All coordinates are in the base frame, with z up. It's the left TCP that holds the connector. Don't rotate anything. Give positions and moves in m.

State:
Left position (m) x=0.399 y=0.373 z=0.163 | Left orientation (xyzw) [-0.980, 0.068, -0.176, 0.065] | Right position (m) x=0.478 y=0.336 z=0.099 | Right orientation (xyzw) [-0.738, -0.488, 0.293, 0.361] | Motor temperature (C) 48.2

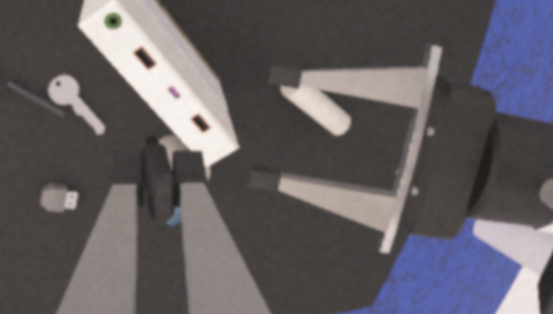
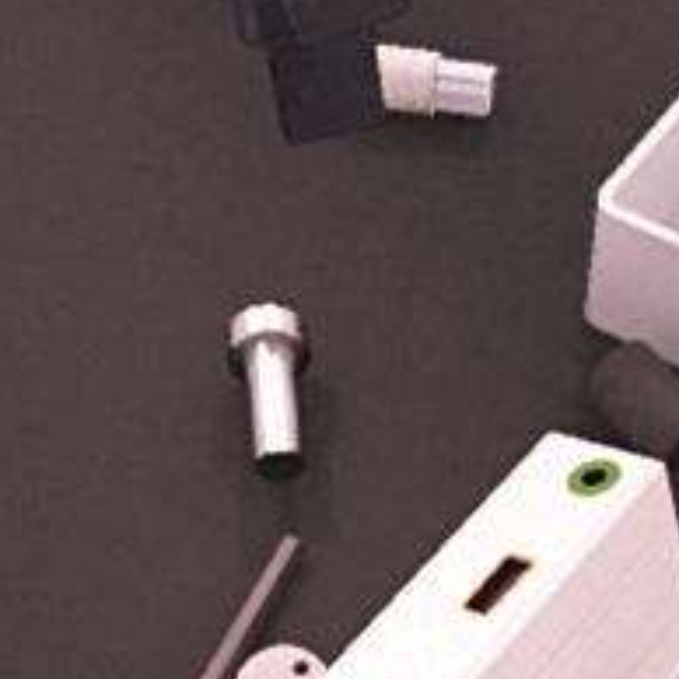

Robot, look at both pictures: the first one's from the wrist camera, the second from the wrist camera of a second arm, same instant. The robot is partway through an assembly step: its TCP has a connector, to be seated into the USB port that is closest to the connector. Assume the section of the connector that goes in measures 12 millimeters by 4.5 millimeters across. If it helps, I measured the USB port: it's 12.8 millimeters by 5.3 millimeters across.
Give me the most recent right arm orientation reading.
[-0.738, -0.488, 0.293, 0.361]
